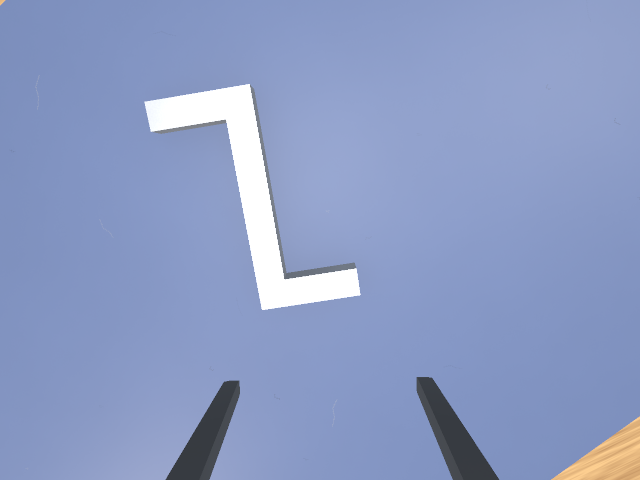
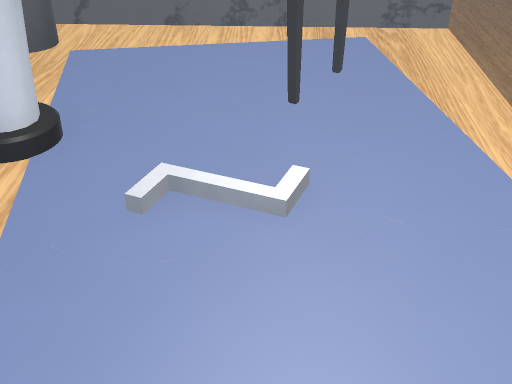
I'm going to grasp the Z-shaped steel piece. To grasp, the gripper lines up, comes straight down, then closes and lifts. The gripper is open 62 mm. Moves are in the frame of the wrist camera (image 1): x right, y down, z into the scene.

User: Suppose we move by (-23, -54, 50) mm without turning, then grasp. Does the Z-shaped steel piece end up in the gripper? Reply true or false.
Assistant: false

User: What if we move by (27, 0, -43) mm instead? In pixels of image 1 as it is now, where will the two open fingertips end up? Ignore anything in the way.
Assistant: (313, 441) and (557, 437)
